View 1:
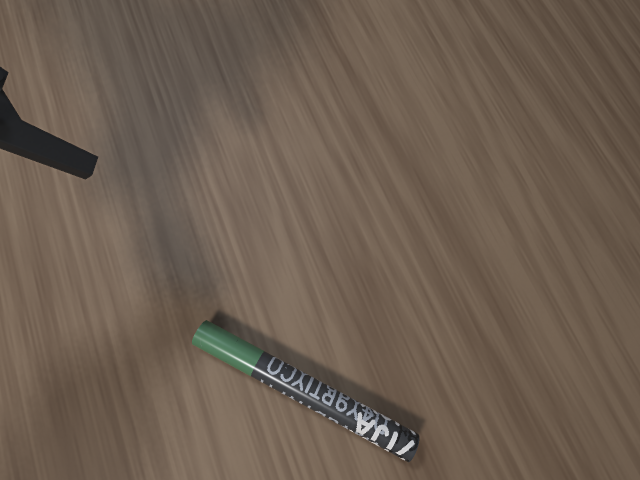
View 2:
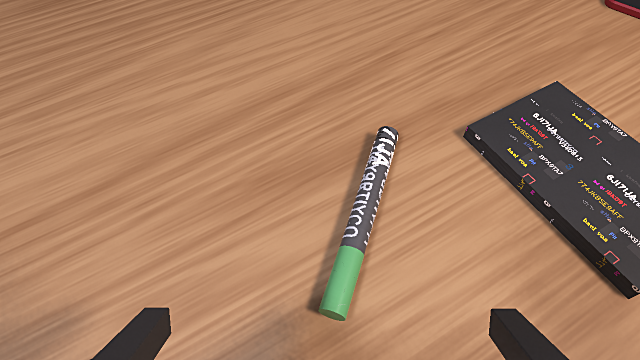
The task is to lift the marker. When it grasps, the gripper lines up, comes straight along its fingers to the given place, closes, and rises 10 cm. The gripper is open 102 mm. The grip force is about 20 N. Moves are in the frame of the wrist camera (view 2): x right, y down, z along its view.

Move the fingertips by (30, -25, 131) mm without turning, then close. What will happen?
It's held firmly, and lifts cleanly.
